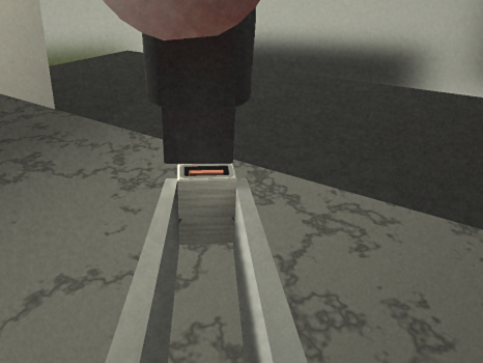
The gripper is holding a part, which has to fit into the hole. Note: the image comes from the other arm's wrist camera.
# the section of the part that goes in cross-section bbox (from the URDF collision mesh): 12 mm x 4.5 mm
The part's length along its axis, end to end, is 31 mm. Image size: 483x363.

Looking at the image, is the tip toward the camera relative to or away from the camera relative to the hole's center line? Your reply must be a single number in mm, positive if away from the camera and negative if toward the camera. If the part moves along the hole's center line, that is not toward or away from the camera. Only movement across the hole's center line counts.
-30.7

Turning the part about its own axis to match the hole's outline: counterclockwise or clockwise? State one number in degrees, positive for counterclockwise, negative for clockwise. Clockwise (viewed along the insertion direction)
3

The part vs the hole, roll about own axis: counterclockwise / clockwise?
clockwise

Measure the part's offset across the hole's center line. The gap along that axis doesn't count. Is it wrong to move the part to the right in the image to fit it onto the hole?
No

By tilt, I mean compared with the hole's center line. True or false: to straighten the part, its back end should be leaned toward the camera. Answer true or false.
false

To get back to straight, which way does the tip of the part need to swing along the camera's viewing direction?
Toward the camera

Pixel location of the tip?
(198, 157)

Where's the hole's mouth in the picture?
(206, 170)

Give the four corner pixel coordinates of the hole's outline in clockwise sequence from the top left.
(183, 166), (227, 165), (230, 175), (184, 176)

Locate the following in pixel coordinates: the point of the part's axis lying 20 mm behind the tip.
(198, 49)

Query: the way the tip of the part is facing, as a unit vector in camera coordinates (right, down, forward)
[-0.01, 0.88, 0.47]

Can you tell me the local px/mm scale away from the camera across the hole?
1.9

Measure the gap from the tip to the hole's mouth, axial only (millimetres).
22.4 mm

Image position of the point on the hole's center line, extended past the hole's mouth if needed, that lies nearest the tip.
(207, 95)

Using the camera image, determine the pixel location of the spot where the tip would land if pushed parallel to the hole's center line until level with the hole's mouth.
(198, 252)

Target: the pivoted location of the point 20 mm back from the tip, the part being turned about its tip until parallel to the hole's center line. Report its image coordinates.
(198, 46)

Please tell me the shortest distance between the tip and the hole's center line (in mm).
30.7 mm
